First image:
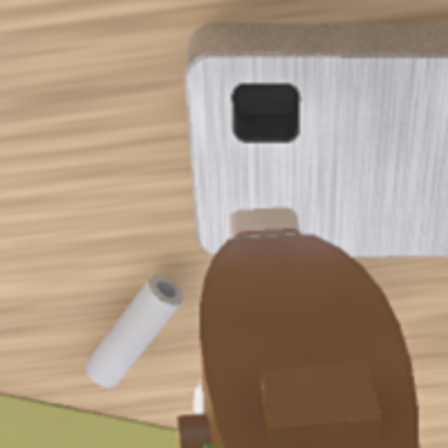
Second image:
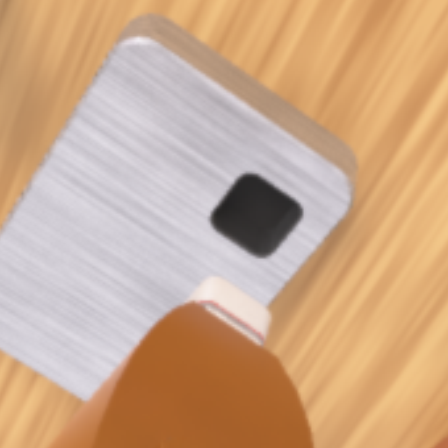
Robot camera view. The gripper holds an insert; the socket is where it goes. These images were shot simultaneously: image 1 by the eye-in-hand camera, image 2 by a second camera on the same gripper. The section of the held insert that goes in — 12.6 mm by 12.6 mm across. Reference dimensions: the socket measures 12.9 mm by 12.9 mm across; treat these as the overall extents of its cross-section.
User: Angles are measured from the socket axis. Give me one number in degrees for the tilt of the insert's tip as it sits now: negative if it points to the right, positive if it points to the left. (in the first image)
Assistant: +7°

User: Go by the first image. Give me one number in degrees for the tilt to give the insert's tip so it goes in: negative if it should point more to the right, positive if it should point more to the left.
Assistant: -7°

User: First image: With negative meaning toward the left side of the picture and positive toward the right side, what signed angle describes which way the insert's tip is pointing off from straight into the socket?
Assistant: -7°

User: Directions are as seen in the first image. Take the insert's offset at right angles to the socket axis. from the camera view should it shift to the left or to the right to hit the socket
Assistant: to the right

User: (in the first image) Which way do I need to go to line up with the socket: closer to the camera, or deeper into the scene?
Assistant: Closer to the camera.
